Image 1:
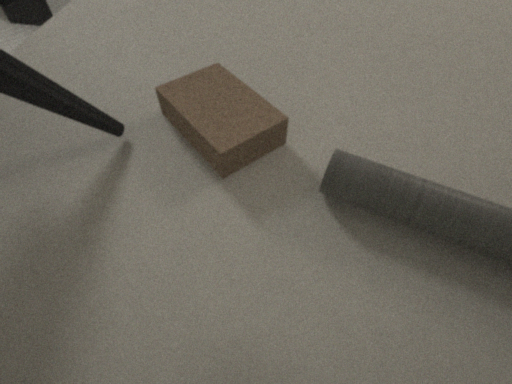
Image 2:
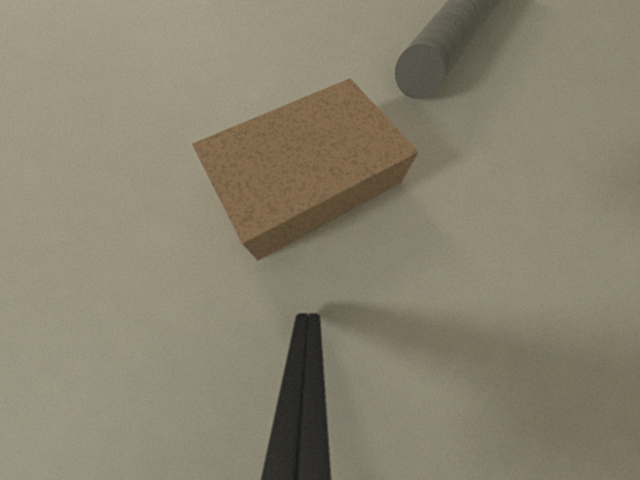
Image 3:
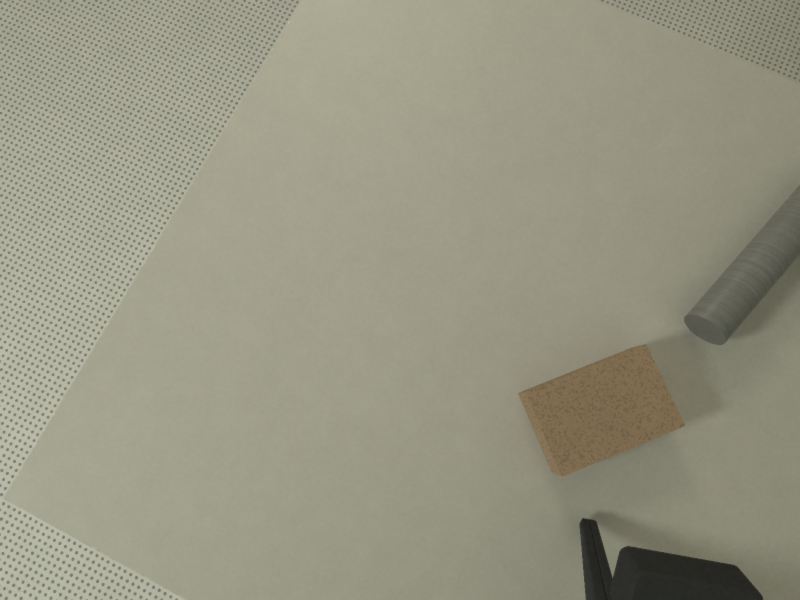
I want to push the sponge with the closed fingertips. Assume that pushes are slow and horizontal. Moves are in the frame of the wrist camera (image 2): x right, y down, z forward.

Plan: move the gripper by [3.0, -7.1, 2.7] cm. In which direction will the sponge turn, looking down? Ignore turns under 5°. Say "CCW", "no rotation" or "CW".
CCW

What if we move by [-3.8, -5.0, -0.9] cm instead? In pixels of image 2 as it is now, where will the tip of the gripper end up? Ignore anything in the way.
[221, 210]

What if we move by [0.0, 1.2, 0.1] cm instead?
[308, 340]

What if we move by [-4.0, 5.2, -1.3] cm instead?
[213, 448]
